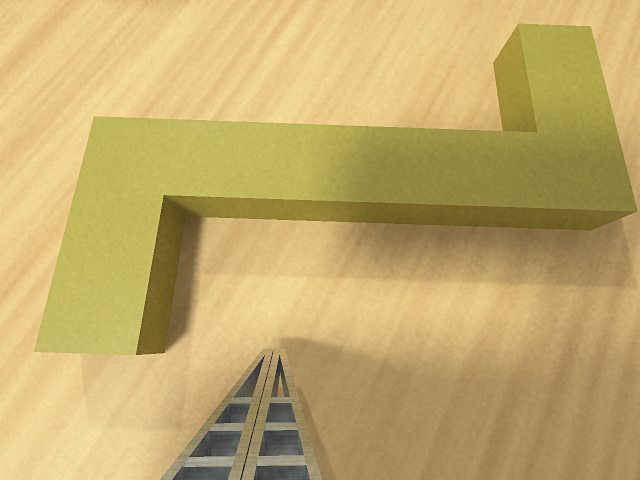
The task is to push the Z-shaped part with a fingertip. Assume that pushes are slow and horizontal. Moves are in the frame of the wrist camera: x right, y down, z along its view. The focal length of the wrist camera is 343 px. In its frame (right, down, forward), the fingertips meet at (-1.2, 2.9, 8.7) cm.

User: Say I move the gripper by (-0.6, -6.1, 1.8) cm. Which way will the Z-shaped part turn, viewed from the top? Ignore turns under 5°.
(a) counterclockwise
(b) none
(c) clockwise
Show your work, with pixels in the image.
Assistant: The push goes from (274, 355) to (262, 136).
In the image, it goes mostly up.
The center of mass is at (354, 176).
The push's line passes left of the center of mass.
Pushing up, left of the center of mass, turns it clockwise.
Answer: c
